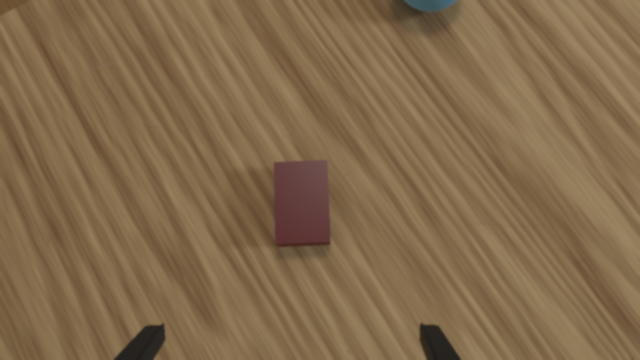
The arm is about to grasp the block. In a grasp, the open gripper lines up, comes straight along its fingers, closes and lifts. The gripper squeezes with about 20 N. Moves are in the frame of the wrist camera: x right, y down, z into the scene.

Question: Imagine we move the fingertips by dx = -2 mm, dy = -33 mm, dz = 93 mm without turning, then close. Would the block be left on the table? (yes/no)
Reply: no

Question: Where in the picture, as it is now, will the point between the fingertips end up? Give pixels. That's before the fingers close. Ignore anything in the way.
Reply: (298, 203)

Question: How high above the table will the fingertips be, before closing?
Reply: 11 mm

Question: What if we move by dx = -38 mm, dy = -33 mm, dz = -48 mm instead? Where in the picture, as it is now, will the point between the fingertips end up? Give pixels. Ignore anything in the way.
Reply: (73, 239)

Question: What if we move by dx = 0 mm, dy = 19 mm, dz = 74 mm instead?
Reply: (301, 320)

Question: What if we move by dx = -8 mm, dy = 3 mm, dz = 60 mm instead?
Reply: (280, 293)

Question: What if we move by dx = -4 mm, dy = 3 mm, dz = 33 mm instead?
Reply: (286, 311)

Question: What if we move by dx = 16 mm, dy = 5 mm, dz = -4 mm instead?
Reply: (347, 354)

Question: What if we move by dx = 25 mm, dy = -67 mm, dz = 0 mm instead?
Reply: (378, 101)

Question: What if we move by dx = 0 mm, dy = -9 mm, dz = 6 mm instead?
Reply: (293, 295)
